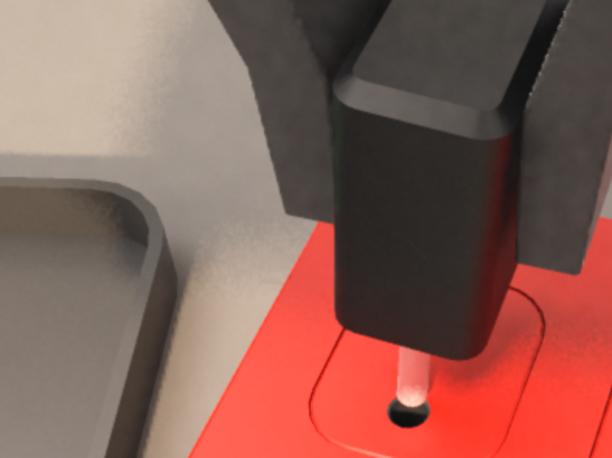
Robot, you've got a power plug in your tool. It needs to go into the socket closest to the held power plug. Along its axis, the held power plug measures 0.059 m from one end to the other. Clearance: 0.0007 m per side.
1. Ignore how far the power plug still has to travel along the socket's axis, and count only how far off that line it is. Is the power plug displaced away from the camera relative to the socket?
Yes

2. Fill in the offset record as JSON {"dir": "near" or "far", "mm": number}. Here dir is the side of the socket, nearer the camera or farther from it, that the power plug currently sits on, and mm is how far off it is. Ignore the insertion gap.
{"dir": "far", "mm": 1.0}

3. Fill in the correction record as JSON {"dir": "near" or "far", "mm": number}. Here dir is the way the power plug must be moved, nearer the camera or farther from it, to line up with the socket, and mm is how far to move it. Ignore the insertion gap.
{"dir": "near", "mm": 1.0}

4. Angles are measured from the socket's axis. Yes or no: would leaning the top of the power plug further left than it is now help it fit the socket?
yes
